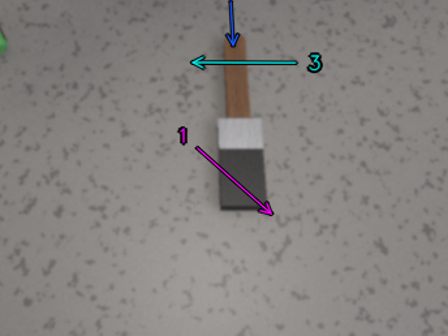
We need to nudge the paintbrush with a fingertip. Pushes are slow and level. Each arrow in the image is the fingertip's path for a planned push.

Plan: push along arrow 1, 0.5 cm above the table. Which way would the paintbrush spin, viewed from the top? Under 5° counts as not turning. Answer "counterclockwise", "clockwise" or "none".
counterclockwise
